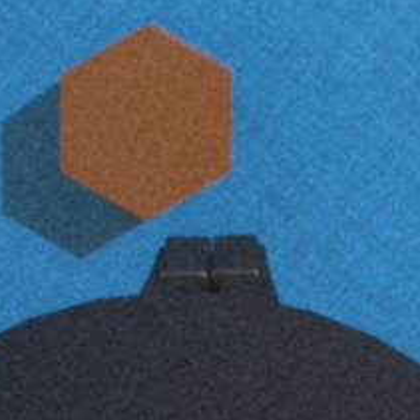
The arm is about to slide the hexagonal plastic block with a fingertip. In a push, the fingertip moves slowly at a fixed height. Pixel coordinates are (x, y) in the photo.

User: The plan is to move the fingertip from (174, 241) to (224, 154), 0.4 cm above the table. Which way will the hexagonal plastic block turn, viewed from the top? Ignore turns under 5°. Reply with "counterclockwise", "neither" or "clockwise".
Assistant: counterclockwise
